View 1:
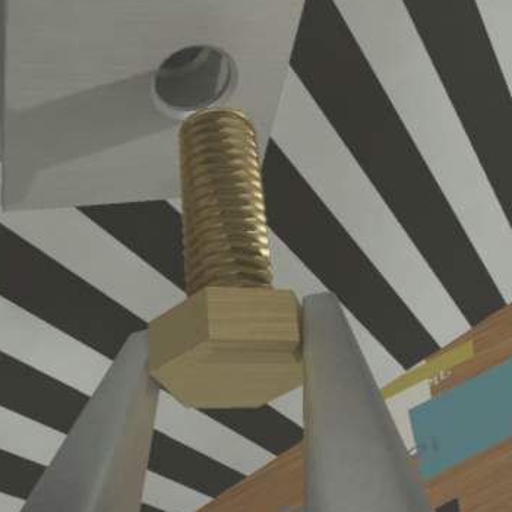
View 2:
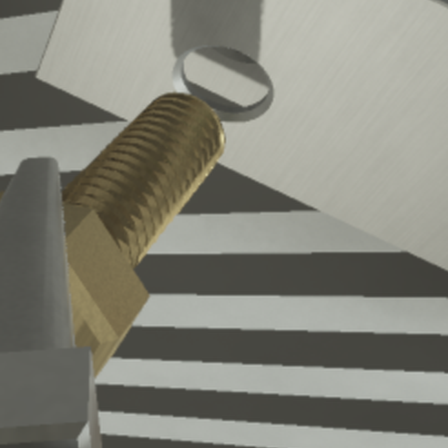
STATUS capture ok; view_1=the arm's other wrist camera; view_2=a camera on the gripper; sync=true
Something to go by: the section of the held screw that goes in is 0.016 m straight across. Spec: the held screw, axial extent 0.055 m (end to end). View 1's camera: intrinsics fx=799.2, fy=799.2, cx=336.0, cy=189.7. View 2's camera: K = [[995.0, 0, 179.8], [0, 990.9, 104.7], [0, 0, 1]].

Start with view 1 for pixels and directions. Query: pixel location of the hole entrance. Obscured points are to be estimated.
(195, 83)
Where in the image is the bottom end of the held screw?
(217, 130)
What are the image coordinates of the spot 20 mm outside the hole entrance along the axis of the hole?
(224, 141)
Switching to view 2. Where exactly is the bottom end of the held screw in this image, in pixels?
(185, 130)
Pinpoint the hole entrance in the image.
(222, 85)
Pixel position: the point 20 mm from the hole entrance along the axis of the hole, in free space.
(192, 164)
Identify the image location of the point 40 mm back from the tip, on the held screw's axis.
(72, 258)
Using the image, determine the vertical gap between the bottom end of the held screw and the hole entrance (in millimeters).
12.4 mm
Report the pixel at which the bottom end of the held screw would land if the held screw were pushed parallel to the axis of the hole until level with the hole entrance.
(204, 83)
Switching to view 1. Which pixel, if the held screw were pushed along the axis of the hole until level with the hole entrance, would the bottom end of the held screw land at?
(199, 95)
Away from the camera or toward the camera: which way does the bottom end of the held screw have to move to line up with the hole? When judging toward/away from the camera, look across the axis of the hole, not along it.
toward
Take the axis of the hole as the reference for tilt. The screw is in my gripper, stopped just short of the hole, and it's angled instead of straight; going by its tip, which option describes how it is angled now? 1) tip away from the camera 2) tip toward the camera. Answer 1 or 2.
2
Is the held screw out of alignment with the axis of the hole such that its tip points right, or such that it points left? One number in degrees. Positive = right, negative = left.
17
